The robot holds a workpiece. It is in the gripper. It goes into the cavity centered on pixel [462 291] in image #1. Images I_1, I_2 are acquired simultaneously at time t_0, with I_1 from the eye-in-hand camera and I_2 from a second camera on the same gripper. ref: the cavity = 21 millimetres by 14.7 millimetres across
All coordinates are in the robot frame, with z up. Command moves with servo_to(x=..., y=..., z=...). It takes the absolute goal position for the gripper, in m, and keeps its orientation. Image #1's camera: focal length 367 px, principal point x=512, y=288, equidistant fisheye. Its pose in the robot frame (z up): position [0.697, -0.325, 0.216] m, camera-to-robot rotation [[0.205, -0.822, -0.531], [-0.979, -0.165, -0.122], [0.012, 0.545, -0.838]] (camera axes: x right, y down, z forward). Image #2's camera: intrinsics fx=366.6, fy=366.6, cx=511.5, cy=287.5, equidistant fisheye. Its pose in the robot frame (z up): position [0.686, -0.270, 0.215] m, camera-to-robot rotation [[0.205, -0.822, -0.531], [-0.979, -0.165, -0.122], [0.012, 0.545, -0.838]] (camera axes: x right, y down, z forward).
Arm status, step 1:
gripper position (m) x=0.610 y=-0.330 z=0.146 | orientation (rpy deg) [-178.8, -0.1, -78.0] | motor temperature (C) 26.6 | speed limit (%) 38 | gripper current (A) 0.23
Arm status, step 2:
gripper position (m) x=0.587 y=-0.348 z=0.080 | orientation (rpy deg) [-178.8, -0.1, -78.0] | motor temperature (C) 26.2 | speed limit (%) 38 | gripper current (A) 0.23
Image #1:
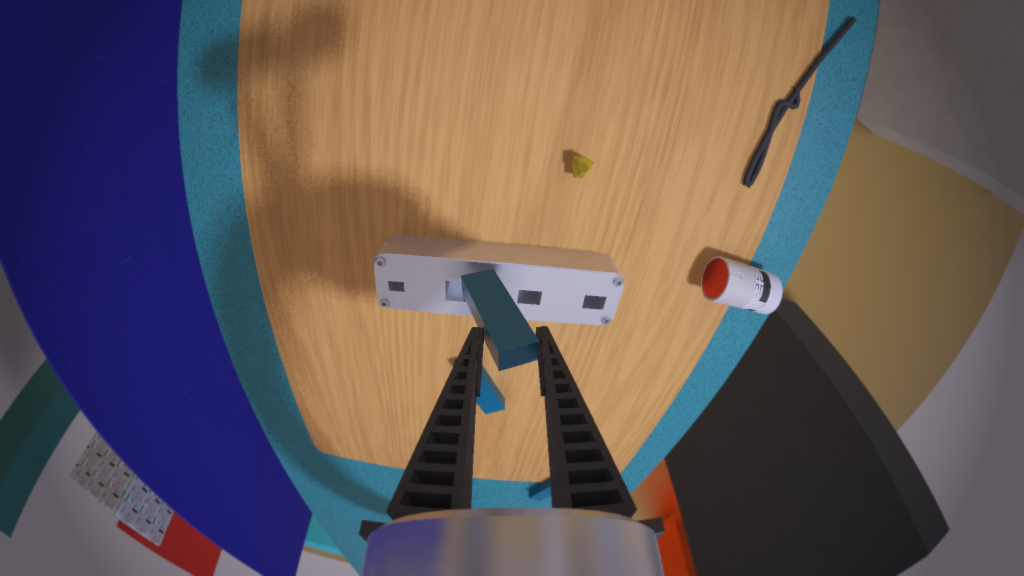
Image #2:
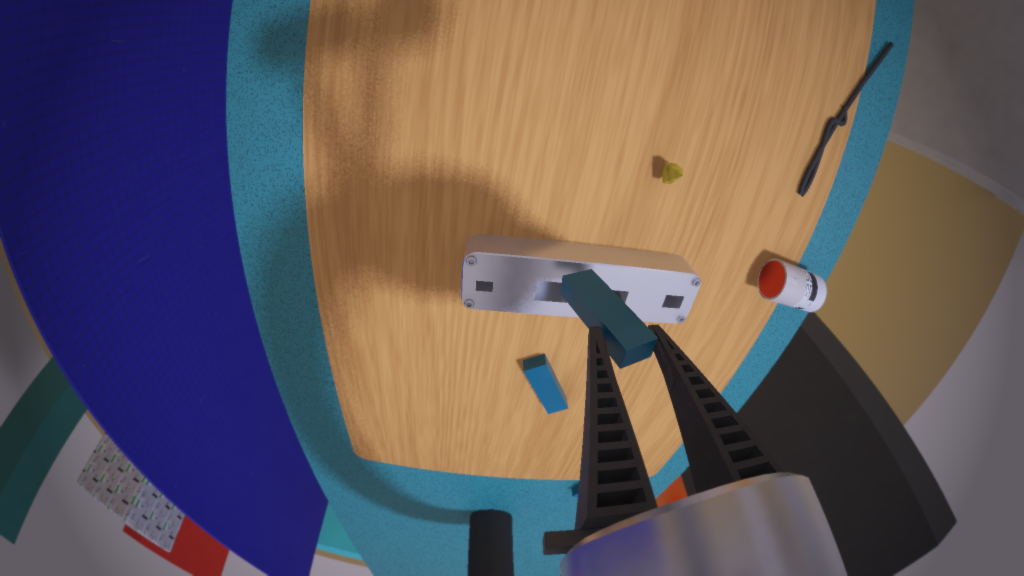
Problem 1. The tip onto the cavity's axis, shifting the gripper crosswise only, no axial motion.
servo_to(x=0.570, y=-0.340, z=0.080)
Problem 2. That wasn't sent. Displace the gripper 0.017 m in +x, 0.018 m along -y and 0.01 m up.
servo_to(x=0.604, y=-0.366, z=0.090)
